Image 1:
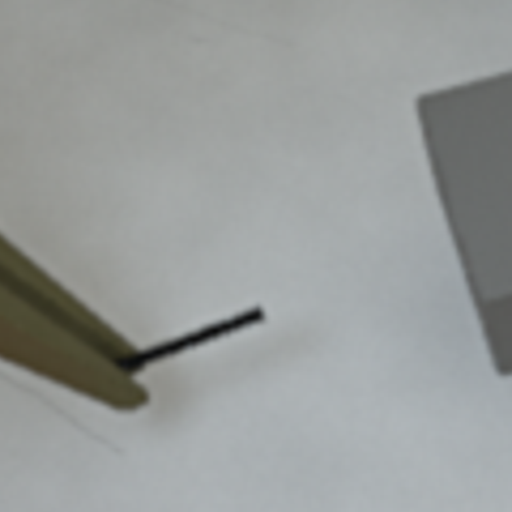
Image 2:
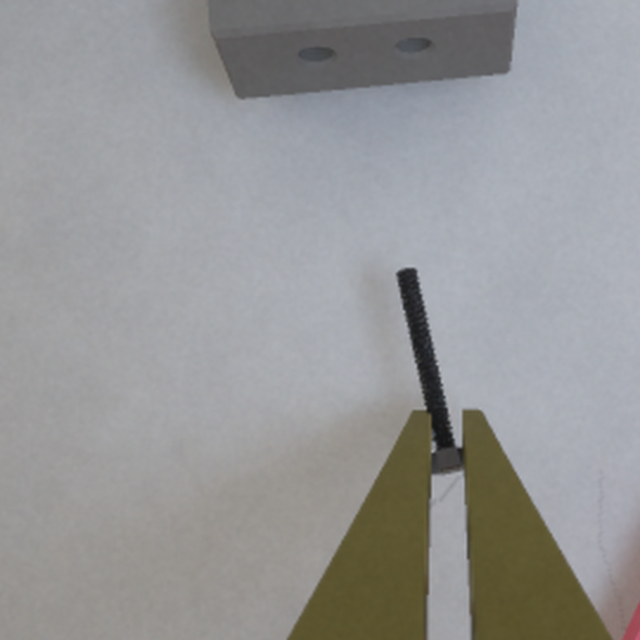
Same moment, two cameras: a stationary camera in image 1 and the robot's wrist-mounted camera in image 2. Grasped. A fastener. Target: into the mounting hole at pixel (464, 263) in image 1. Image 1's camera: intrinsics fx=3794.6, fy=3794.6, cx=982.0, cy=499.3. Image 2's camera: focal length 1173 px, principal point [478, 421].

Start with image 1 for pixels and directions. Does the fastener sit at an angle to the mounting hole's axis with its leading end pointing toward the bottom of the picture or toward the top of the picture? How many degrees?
Up, 5 degrees
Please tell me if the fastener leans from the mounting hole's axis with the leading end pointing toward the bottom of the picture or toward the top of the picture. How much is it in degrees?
Up, 5 degrees
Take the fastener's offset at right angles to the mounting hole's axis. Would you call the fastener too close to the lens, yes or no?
No
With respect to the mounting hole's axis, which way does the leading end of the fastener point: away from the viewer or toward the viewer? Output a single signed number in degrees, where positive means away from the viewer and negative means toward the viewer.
3
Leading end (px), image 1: [263, 312]
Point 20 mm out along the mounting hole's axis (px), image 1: [324, 301]
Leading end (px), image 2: [406, 271]
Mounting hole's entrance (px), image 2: [413, 48]
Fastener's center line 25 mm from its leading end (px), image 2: [447, 458]
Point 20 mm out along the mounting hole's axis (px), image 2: [430, 193]
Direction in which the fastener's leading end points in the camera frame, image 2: [-0.22, -0.96, 0.16]
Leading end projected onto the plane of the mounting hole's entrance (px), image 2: [383, 66]
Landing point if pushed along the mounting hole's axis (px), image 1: [460, 258]
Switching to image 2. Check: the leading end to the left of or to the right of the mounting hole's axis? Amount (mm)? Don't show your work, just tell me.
Left, 4 mm
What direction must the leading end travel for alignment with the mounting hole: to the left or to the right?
Right
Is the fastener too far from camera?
Yes
